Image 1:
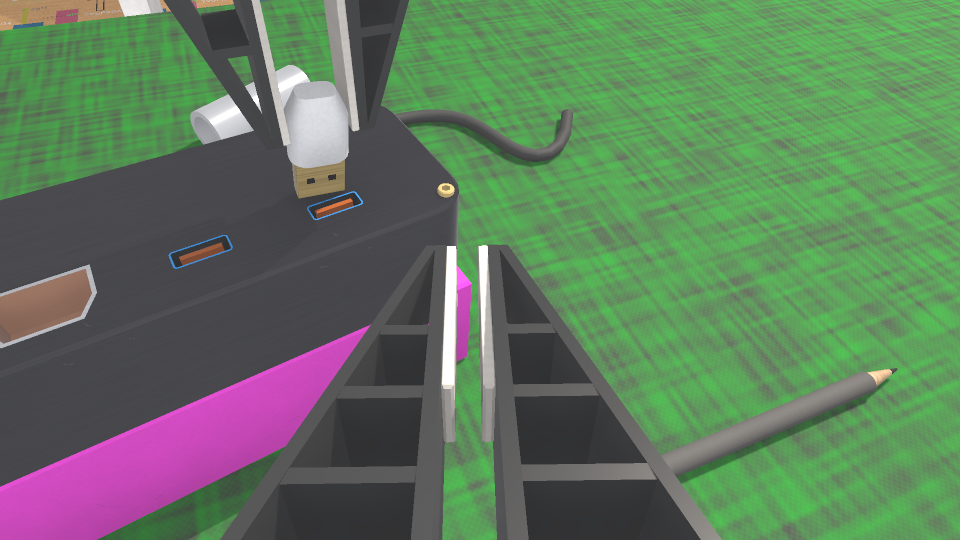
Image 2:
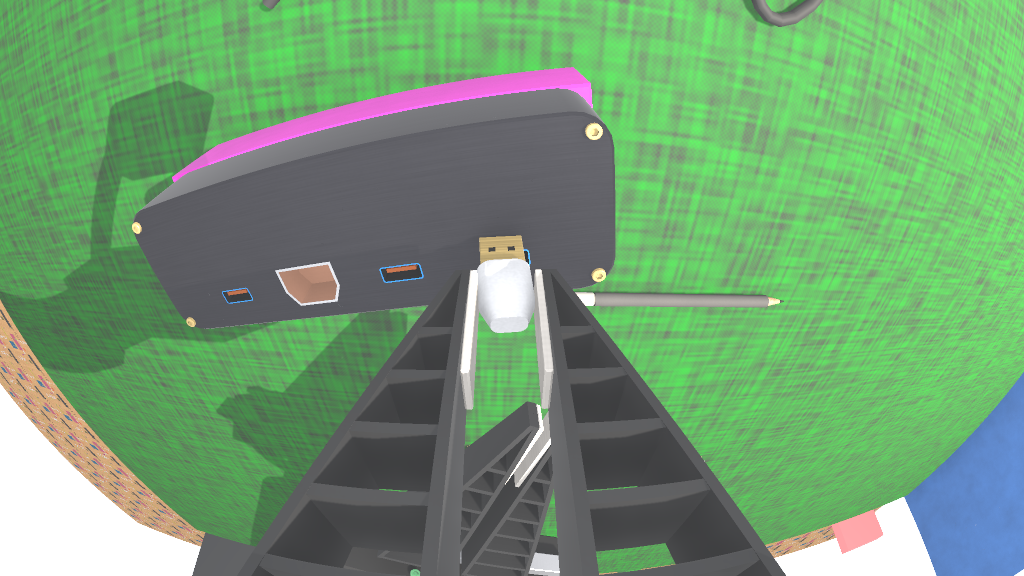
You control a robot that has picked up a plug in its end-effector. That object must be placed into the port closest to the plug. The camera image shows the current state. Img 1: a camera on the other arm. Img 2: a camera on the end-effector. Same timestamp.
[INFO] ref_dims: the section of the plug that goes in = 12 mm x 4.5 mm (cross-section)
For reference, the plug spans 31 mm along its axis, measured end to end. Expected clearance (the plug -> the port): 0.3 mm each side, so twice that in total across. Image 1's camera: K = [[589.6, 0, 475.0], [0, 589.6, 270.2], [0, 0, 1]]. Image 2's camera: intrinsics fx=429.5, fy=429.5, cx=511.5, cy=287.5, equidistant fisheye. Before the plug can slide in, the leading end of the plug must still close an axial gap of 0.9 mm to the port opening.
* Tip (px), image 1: (319, 188)
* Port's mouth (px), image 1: (335, 205)
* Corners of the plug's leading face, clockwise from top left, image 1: (294, 186), (340, 178), (345, 190), (298, 199)
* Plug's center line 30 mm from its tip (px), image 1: (315, 92)
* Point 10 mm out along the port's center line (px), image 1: (329, 173)
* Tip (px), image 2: (500, 242)
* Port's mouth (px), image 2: (507, 259)
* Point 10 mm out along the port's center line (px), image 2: (507, 279)
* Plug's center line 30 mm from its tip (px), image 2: (509, 322)
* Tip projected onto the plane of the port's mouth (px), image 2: (500, 240)
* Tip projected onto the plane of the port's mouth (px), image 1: (320, 191)
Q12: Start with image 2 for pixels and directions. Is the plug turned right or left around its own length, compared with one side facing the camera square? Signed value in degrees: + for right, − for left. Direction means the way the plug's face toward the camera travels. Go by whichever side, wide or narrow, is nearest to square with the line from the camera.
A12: +4.3
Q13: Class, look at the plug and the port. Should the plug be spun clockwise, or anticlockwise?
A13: anticlockwise
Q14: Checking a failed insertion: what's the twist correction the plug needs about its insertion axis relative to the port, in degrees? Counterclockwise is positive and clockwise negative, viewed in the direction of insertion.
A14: 7.5°
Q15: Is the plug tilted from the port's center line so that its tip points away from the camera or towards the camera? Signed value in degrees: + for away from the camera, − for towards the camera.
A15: -8.4
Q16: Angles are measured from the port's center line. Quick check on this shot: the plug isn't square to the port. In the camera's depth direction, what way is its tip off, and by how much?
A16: Toward the camera, 8.4°
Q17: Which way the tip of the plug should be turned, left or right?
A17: It should be turned to the right.
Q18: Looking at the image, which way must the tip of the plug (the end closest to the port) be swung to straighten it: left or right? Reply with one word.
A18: right
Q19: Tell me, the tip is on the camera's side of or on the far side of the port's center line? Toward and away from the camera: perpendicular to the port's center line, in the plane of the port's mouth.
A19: Camera's side
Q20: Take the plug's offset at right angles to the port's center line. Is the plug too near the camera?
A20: Yes
